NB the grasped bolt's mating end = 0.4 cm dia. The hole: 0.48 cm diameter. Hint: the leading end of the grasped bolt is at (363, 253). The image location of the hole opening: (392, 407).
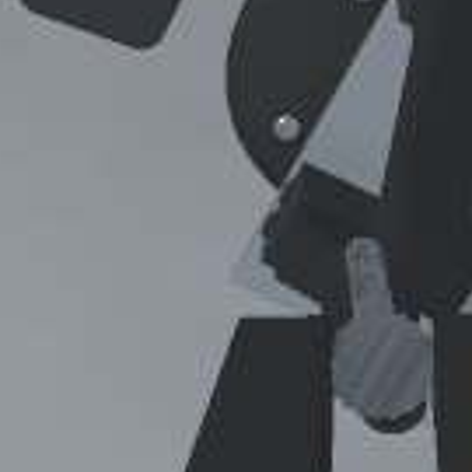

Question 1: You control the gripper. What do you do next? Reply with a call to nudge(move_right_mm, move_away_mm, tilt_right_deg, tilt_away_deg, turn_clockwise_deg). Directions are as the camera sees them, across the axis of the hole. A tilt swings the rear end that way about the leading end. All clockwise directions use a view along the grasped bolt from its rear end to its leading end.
nudge(3.0, 20.4, -5, 1, 0)

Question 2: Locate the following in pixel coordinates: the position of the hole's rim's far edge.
(392, 425)

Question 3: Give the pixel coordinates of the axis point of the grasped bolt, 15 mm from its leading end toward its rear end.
(374, 322)

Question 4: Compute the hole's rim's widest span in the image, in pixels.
42

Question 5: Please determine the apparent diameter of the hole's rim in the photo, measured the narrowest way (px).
35

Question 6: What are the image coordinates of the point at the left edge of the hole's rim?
(371, 408)

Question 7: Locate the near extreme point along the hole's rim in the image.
(392, 390)

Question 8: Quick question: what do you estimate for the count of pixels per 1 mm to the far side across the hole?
7.3

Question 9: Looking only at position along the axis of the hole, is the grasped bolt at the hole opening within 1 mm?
Yes

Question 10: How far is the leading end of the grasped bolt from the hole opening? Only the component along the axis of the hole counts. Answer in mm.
0.8 mm

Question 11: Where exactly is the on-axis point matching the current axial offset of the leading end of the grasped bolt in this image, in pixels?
(392, 411)

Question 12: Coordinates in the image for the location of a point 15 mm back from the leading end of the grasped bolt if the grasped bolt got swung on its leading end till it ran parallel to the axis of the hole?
(362, 325)

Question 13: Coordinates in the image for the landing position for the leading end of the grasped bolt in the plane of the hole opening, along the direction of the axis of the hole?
(363, 249)
